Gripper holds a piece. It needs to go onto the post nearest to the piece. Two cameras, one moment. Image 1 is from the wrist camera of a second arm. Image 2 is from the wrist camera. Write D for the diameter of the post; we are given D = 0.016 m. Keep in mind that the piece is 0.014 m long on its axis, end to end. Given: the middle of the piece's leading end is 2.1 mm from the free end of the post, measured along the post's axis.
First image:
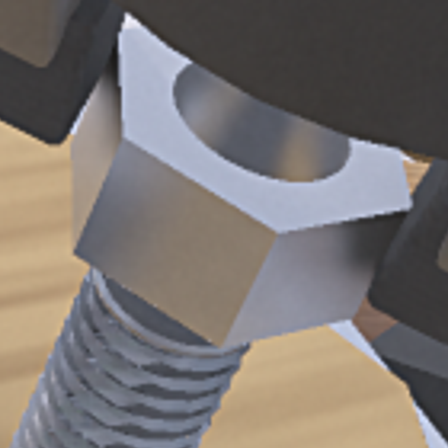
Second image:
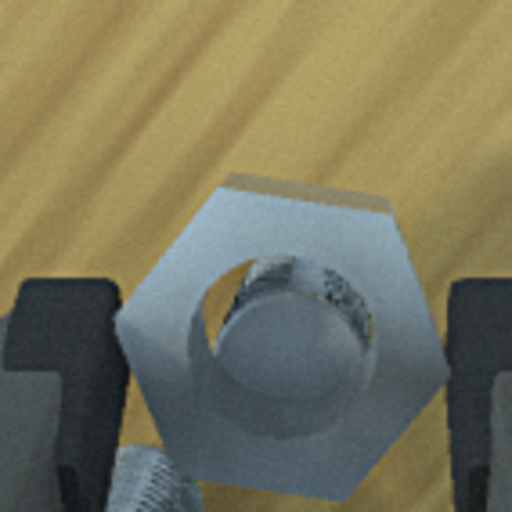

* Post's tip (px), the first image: [179, 284]
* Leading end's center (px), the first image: [207, 231]
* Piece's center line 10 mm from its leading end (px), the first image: [247, 148]
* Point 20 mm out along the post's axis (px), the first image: [262, 112]
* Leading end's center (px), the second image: [289, 316]
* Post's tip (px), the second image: [289, 371]
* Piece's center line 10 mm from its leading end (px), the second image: [284, 339]
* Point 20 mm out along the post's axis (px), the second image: [279, 427]
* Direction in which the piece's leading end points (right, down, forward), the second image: [0.01, -0.20, 0.98]
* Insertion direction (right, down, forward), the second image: [0.00, -0.20, 0.98]
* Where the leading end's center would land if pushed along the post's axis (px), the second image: [290, 312]
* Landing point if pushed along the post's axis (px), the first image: [199, 248]
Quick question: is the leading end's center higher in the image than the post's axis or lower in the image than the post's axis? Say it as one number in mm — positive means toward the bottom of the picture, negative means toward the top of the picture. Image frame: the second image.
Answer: -5.8
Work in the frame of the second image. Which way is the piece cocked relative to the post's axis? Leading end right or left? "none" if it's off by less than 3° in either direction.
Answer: none
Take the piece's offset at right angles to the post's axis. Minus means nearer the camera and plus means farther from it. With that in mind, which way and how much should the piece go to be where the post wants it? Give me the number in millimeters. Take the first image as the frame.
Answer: -5.8 mm
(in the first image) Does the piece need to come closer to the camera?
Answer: Yes.
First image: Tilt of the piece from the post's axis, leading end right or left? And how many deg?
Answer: 0.2° right
